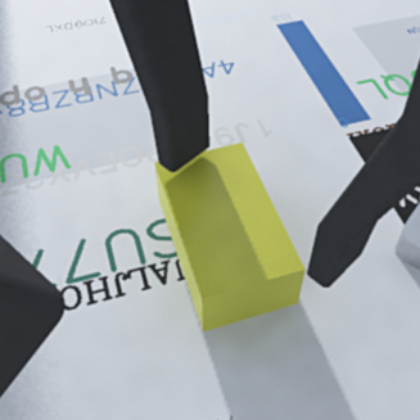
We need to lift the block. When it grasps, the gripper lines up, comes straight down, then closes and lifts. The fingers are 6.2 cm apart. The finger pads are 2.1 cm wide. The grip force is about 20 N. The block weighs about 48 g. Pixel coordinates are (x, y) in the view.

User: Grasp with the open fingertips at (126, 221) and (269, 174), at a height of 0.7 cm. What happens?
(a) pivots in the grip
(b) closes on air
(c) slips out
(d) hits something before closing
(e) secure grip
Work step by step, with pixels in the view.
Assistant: Way in: clear.
The fingers overlap it by 1.6 cm from their tips.
Width at the pads: 3.6 cm
Once gripped, the pads press on it head-on.
Weight: about 48 g
Center of mass: (224, 231), 2.4 cm horizontally from the middle of where it's gripped
The pads can hold that.
Answer: e
